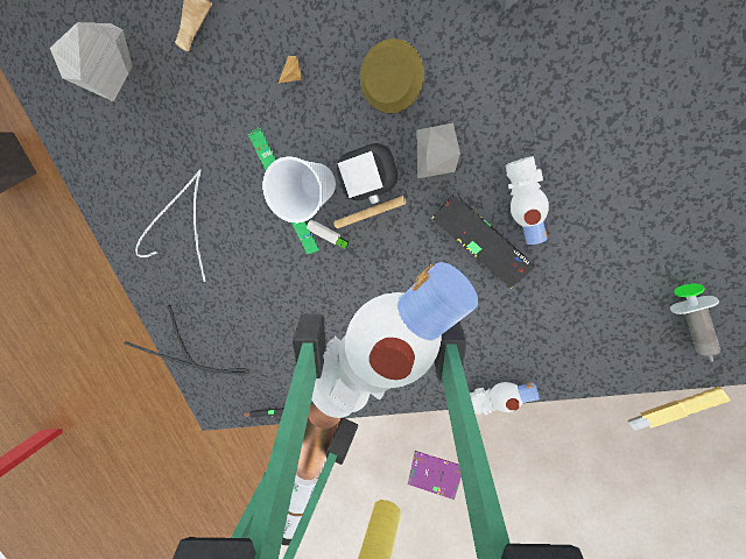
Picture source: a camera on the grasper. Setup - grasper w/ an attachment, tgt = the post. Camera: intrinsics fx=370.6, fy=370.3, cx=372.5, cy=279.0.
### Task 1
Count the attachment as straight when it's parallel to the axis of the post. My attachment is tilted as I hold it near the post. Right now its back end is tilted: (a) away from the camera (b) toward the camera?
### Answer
b
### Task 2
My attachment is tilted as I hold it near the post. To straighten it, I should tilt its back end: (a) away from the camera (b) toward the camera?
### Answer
a
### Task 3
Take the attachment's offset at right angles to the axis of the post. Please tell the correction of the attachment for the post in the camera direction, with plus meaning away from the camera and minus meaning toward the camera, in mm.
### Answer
-1.6 mm
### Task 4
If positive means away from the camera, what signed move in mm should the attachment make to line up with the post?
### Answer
-1.6 mm
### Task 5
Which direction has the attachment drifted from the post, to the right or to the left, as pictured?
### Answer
It has drifted to the right.
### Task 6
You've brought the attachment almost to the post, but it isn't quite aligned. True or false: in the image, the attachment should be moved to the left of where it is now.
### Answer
True
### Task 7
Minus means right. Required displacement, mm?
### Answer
0.9 mm
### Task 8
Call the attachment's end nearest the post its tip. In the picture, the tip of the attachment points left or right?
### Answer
left
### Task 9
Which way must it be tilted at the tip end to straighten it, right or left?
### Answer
right
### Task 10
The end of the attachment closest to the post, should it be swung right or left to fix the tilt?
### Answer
It should be swung right.
